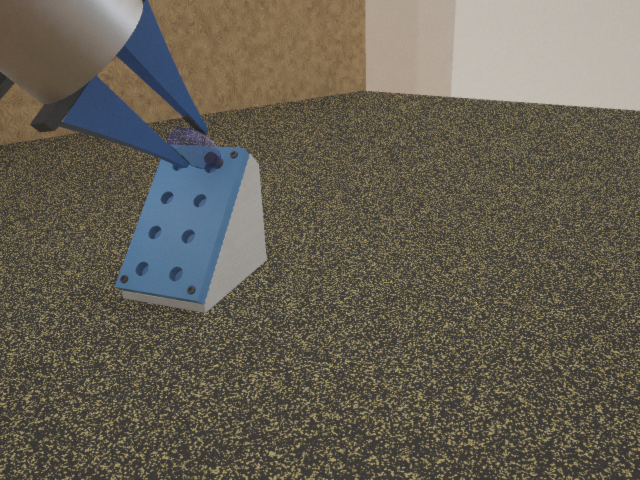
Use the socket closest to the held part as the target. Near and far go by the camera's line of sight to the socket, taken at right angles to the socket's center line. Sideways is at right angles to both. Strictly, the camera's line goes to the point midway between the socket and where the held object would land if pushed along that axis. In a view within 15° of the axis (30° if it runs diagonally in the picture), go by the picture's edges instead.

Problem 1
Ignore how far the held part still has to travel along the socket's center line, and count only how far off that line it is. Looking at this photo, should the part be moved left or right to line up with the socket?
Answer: It should be moved left.
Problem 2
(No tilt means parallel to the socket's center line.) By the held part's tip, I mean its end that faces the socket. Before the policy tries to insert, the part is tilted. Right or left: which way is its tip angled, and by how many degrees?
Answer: Right, 10 degrees
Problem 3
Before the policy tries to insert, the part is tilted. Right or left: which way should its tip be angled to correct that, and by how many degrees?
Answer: Left, 10 degrees
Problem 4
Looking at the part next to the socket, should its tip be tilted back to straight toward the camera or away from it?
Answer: Its tip should be tilted back toward the camera.
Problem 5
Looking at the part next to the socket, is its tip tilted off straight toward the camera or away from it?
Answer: Its tip is tilted off away from the camera.
